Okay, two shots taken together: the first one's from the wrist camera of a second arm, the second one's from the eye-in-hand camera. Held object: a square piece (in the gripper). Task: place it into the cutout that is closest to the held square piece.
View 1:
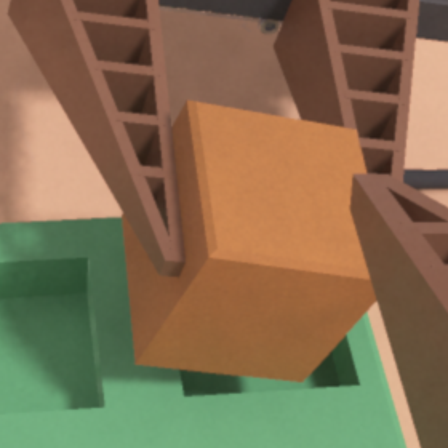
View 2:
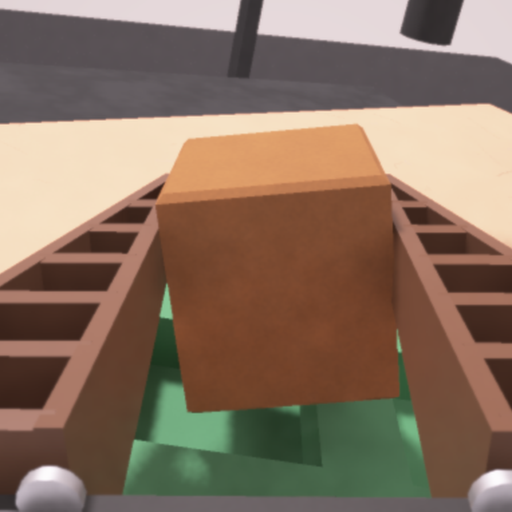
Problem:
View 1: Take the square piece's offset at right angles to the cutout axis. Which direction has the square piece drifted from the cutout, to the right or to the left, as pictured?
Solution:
It has drifted to the left.
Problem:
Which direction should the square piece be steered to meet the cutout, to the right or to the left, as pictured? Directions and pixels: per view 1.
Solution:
It should be steered to the right.
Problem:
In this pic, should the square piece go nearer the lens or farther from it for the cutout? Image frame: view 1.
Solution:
Farther
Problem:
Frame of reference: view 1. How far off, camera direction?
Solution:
4 mm too close to the camera.
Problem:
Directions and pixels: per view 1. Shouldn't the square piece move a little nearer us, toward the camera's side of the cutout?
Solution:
No
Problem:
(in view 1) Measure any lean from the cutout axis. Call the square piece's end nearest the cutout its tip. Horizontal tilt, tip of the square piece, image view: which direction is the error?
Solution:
Left
